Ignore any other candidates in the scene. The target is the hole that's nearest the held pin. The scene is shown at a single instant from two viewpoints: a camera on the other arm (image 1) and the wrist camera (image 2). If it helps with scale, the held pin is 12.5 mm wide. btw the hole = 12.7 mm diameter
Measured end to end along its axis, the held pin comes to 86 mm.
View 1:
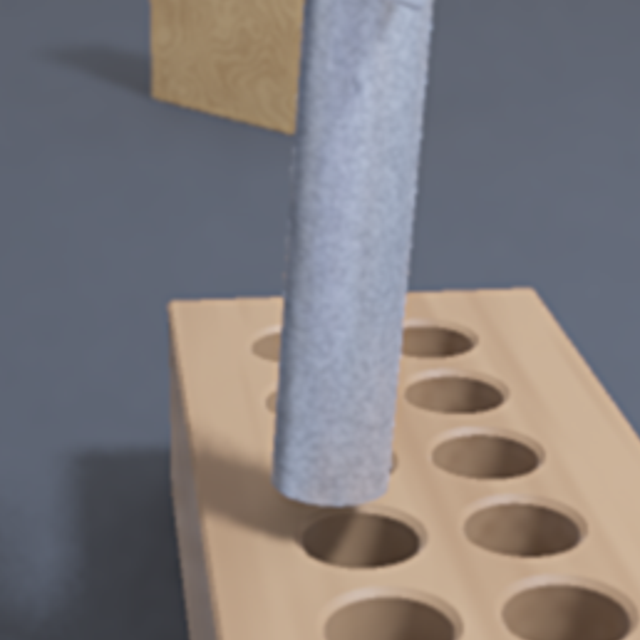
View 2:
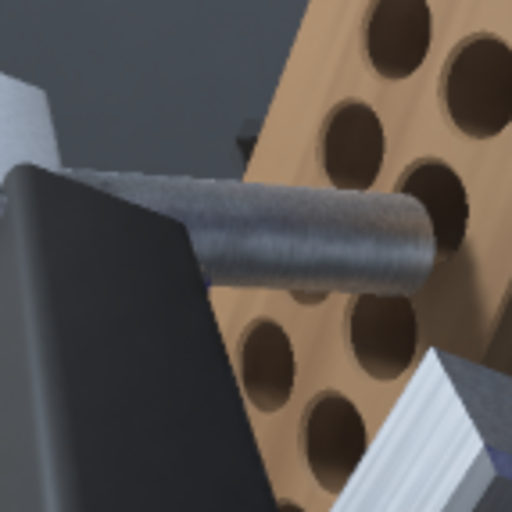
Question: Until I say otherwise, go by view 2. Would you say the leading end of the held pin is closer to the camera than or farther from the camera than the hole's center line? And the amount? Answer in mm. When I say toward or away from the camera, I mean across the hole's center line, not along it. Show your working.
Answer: View 2: tip at (403,244), hole at (427,211)
View 1: tip at (329,482), hole at (360,535)
Let g be the gap along the axis, d the offset away from view 2's camera, and s the offset downward in view 2
s ≈ 4.4 mm
In view 2 it looks 2.6 mm out along the axis: 0.73 g + 0.68 d - 0.01 s = 2.6
In view 1 it looks -3.4 mm across the axis (right is positive): 0.82 d - 0.57 s = -3.4
Solving: g = 4.6 mm, d = -1.1 mm
Final answer: Closer, 1.1 mm
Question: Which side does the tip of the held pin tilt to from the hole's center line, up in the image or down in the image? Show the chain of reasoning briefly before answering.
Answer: Tip at (403,244)
20 mm back along its center line: (262,235)
If it were straight, that would be at (272,229)
The difference has a component of 7.8 px down in the image
At about 8.46 px/mm, that's 7.8 / 8.46 = 0.9 mm
Its rear end leans asin(0.9 / 20) = 3° that way, so its tip points up in the image
Final answer: Up
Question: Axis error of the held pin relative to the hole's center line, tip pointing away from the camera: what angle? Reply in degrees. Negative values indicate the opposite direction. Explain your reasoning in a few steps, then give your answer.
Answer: If it were straight, the held pin would be seen about 48° from end-on
It's seen about 54° from end-on
Its rear end leans 54 - 48 = 6° farther from the camera, so its tip points closer to the camera
Final answer: -6
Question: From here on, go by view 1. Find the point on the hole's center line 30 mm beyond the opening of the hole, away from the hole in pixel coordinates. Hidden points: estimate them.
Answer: (367,266)
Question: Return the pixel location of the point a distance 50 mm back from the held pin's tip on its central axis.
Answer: (367,4)
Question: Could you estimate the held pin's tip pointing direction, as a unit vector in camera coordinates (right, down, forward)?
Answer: [-0.09, 0.96, 0.28]
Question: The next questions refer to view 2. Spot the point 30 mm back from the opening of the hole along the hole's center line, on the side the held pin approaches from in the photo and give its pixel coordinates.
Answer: (233,186)
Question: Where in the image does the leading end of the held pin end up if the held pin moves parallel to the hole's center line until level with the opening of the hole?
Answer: (431,247)
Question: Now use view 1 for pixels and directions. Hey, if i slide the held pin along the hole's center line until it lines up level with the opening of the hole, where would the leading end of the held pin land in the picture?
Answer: (328,520)
